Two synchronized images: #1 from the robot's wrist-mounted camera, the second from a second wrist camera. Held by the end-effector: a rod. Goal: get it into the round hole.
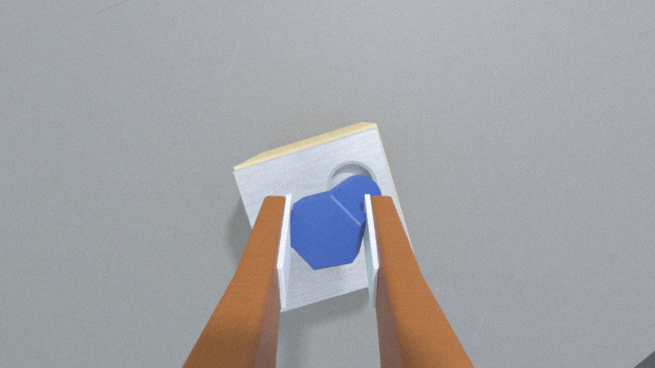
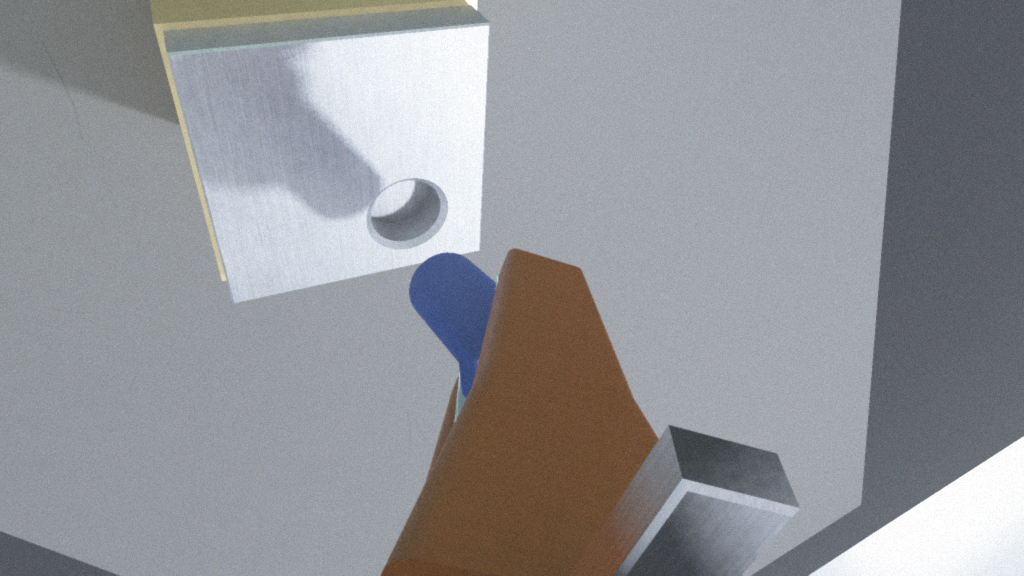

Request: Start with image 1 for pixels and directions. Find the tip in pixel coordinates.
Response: (359, 197)
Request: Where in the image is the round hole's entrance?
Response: (352, 185)
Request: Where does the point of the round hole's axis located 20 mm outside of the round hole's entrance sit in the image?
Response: (354, 193)
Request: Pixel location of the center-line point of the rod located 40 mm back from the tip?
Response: (325, 229)
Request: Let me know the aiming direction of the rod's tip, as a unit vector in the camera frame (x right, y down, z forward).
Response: [0.30, -0.19, 0.93]
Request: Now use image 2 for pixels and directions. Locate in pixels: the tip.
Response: (444, 287)
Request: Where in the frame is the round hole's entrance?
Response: (408, 215)
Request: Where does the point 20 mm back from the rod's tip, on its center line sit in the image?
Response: (478, 321)
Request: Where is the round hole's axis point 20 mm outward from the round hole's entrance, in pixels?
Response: (433, 261)
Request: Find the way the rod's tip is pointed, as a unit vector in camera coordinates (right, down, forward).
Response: [-0.43, -0.34, 0.84]
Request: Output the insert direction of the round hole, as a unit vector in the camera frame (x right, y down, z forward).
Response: [-0.40, -0.61, 0.68]
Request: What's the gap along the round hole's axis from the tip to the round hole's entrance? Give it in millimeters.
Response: 29 mm
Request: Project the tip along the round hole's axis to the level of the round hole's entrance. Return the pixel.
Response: (407, 218)
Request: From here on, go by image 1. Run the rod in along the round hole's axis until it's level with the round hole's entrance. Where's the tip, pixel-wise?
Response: (354, 185)
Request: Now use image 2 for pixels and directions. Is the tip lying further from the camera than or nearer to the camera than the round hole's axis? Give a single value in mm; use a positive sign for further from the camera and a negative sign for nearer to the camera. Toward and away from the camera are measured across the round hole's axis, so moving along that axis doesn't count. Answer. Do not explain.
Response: 1
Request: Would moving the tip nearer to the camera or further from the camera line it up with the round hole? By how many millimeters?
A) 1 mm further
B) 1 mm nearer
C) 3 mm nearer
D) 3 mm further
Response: B
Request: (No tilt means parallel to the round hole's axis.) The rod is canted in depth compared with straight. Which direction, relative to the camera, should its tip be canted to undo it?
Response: Toward the camera
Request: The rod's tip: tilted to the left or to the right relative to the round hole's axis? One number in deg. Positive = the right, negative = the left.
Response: -8
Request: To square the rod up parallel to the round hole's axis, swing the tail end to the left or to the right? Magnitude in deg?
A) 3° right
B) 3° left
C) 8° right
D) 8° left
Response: D
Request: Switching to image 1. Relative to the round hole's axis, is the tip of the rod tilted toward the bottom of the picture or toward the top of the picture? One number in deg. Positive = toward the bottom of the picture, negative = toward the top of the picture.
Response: -4
